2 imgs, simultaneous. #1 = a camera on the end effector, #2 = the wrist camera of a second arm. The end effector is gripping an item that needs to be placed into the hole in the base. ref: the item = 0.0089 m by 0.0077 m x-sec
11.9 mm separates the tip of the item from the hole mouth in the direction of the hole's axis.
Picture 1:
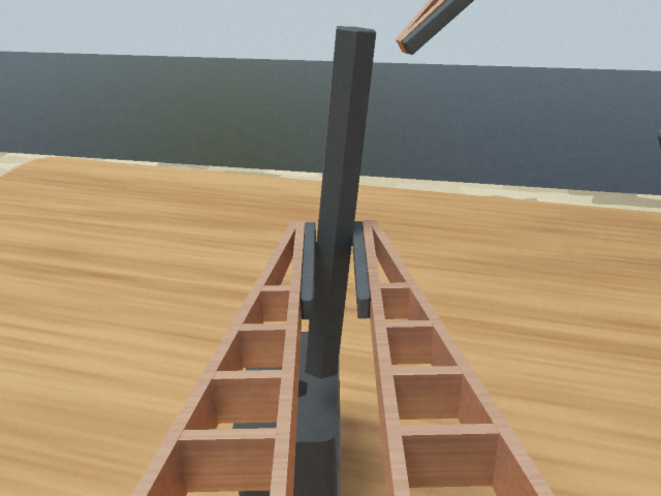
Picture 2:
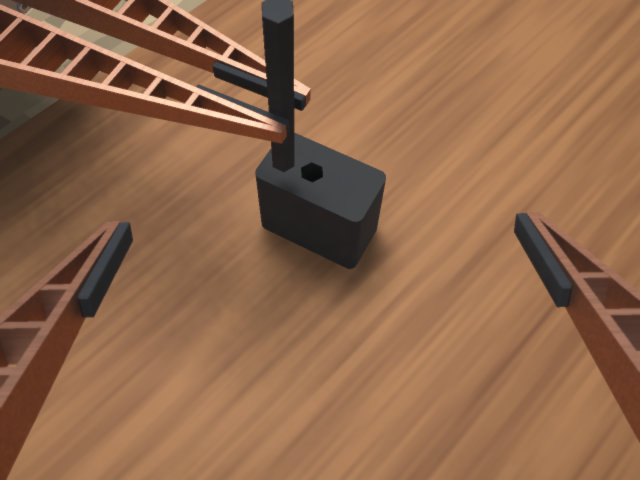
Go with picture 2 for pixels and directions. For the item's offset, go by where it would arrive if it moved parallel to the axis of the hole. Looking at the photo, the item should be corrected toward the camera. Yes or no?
No
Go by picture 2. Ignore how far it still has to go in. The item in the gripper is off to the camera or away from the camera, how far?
To the camera, 3 mm.
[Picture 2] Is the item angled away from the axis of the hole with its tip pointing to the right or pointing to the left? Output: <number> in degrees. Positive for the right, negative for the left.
-0.8
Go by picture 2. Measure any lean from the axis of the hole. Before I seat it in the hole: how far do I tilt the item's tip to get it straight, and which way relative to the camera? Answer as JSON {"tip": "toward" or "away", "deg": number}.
{"tip": "toward", "deg": 8.0}
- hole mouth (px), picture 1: (291, 388)
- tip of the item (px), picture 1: (320, 368)
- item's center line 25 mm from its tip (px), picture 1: (330, 275)
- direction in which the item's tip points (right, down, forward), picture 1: [-0.09, 0.91, 0.39]
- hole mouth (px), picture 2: (312, 172)
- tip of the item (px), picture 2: (283, 161)
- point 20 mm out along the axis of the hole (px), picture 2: (312, 138)
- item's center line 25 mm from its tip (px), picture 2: (281, 124)
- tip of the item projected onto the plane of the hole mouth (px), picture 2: (284, 180)
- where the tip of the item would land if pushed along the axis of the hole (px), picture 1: (322, 407)
